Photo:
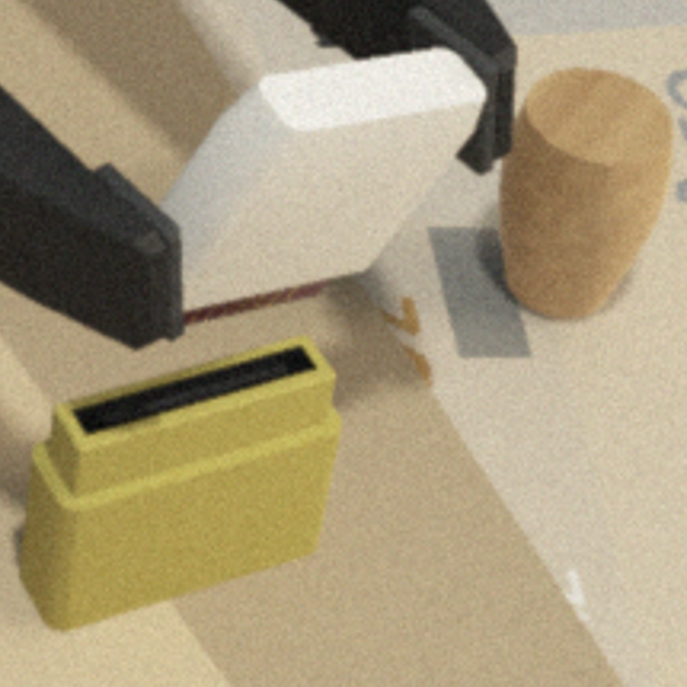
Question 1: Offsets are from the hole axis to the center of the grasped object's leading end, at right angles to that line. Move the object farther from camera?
No

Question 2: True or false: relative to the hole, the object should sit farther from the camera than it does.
False

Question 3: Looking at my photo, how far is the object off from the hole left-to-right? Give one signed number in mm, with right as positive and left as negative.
+1.1 mm

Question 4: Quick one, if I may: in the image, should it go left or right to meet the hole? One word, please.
left

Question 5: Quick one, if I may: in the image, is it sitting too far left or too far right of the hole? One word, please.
right

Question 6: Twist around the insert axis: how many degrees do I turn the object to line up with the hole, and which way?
10°, clockwise

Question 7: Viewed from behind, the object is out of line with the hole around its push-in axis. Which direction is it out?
Counterclockwise

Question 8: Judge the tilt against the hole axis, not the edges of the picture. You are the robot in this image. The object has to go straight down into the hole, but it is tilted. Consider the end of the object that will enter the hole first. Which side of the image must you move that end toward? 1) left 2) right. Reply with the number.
2
